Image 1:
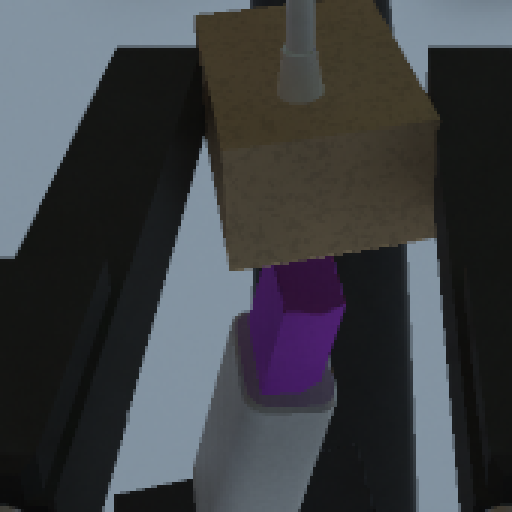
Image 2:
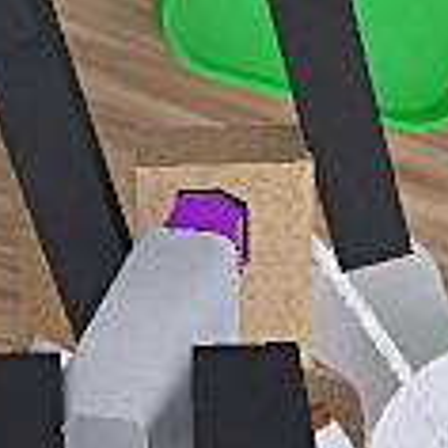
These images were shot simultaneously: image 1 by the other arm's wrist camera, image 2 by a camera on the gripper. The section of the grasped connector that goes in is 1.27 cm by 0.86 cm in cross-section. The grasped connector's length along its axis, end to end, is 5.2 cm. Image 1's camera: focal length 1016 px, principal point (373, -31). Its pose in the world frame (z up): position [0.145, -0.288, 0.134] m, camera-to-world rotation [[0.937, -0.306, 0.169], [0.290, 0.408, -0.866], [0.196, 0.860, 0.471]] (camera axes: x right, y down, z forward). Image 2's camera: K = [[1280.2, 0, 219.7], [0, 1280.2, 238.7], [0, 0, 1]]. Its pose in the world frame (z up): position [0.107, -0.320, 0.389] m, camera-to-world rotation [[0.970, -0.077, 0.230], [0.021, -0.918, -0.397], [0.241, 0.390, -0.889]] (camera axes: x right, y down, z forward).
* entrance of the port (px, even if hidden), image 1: (304, 215)
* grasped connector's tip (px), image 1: (308, 277)
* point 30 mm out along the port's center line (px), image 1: (308, 383)
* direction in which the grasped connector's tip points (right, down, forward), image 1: [0.25, -0.87, -0.42]
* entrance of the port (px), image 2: (213, 234)
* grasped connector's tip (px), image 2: (213, 236)
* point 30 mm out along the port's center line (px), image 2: (219, 329)
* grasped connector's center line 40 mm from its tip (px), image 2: (137, 399)
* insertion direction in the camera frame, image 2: [-0.03, -0.40, 0.92]
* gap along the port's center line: 7.8 mm
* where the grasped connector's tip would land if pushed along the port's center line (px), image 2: (211, 215)
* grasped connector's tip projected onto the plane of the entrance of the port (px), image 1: (307, 230)

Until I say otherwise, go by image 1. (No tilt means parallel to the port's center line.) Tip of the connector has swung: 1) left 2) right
2

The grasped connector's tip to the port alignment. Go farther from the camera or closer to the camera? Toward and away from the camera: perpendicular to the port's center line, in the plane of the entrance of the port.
farther

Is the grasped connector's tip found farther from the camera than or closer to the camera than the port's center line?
closer
